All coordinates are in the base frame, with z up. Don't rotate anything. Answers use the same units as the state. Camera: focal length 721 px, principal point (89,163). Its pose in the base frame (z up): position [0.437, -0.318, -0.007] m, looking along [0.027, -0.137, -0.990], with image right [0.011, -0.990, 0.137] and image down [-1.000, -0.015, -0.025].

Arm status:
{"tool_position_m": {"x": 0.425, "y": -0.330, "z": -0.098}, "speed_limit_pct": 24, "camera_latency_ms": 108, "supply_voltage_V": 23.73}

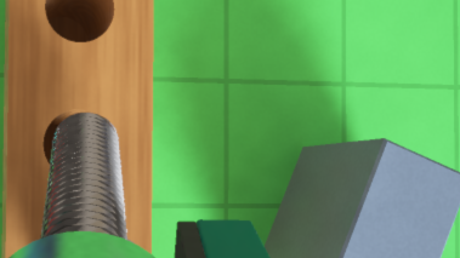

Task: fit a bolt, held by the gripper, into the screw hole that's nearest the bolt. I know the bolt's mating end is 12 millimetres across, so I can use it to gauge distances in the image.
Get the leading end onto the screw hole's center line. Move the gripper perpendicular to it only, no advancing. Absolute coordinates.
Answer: {"x": 0.425, "y": -0.330, "z": -0.098}
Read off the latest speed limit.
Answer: 24%
